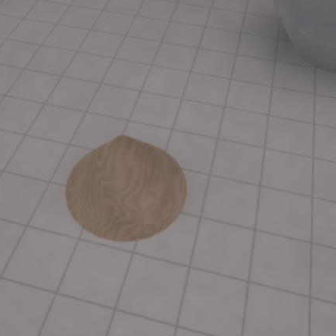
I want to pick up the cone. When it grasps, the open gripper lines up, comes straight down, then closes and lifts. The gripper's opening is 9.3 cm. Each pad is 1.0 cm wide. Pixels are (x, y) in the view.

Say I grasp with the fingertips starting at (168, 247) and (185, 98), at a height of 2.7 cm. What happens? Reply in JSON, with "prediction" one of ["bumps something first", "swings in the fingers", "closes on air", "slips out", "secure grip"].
{"prediction": "closes on air"}
